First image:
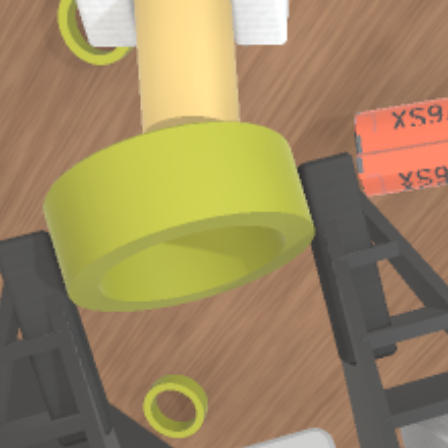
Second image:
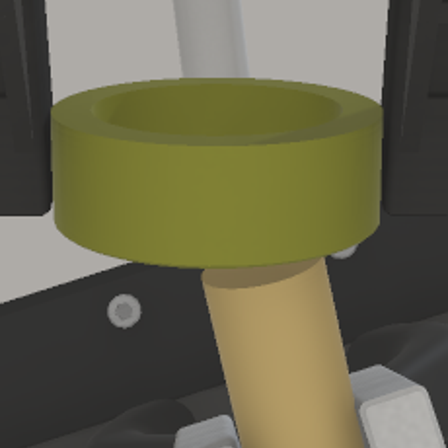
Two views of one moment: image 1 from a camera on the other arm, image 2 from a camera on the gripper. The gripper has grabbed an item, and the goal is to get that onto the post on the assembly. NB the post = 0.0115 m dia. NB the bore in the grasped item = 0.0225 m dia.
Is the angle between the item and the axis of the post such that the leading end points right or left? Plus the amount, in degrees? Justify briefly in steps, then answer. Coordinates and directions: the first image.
Leading end at (169,183)
10 mm back along its center line: (193,264)
If it were straight, that would be at (174,267)
The difference has a component of 18.7 px right
At about 8.62 px/mm, that's 18.7 / 8.62 = 2.2 mm
Its back end leans asin(2.2 / 10) = 13° that way, so its leading end points left
Final answer: 13 degrees left
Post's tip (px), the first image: (192,137)
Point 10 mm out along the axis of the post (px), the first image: (198,221)
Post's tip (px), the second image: (261,263)
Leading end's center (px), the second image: (216,216)
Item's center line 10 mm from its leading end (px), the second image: (216,109)
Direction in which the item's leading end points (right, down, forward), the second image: [0.00, 0.97, 0.23]
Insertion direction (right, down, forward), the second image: [0.22, 0.95, 0.23]
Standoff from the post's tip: 5.3 mm
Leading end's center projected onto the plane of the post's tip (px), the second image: (229,270)
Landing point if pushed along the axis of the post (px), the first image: (166,138)

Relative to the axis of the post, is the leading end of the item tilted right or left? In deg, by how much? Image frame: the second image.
13 degrees left

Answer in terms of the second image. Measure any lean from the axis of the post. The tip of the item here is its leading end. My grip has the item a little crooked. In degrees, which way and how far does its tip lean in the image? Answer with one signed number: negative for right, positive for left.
13°
